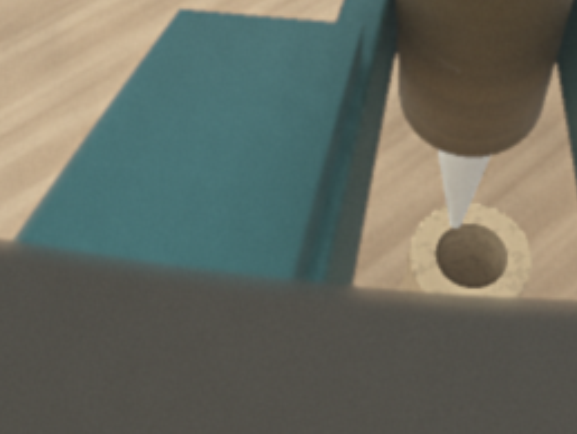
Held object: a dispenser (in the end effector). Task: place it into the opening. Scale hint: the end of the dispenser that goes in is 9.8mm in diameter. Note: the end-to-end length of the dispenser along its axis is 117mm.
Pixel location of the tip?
(455, 222)
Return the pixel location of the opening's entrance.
(471, 255)
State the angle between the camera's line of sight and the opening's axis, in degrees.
26
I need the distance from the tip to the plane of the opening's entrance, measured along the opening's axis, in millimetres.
1.8
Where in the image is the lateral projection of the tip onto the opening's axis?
(473, 250)
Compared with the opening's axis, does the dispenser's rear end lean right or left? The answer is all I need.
left
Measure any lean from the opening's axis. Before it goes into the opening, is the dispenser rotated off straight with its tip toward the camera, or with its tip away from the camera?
It's rotated with its tip away from the camera.
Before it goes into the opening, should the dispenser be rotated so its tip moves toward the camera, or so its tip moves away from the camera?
It should be rotated so its tip moves toward the camera.
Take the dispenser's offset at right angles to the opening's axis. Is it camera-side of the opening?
No.
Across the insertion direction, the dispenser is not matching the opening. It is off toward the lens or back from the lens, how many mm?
Back from the lens, 3.9 mm.
